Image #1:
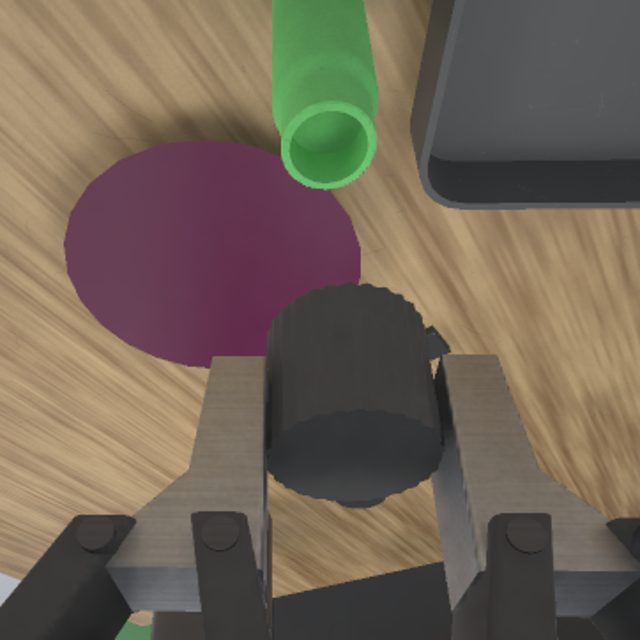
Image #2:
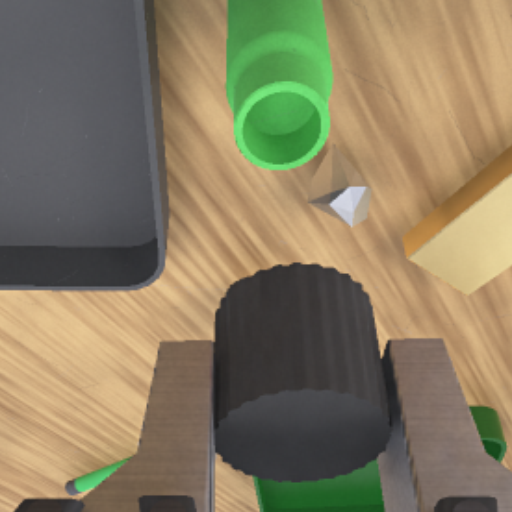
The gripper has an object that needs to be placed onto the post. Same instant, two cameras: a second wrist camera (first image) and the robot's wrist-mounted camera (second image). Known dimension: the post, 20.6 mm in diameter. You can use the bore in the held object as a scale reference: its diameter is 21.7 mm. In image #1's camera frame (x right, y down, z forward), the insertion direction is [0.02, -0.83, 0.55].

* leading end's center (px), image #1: (345,340)
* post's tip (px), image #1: (328,148)
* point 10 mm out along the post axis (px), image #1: (330,177)
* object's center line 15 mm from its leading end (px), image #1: (350,413)
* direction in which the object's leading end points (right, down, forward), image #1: [0.03, -0.83, 0.55]
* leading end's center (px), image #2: (292,321)
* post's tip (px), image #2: (281,129)
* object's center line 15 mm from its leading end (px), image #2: (297,393)
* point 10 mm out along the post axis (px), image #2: (283,158)
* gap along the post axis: 5.5 cm
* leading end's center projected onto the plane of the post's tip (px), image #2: (280,130)
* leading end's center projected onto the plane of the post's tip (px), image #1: (329,148)
